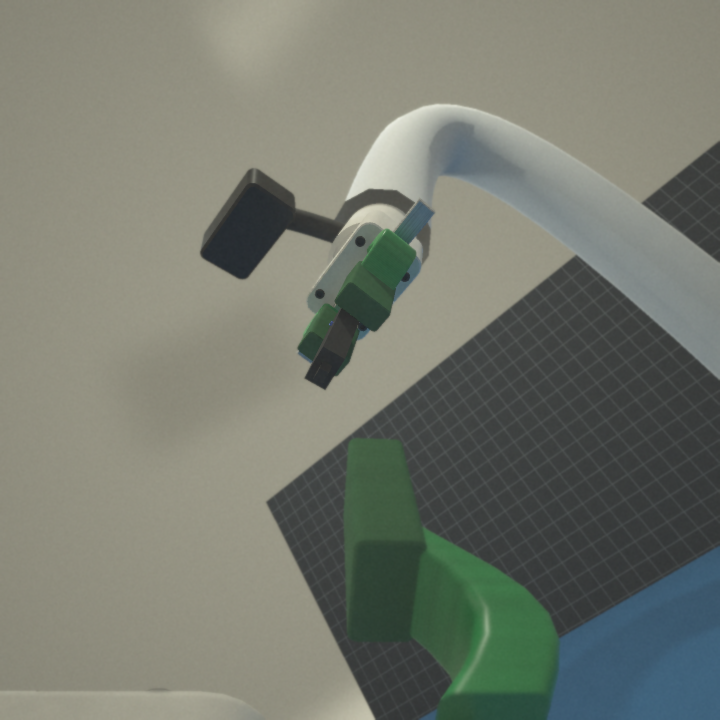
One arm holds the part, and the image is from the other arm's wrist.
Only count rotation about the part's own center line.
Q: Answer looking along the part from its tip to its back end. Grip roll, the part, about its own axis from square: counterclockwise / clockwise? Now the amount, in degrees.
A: 8° counterclockwise
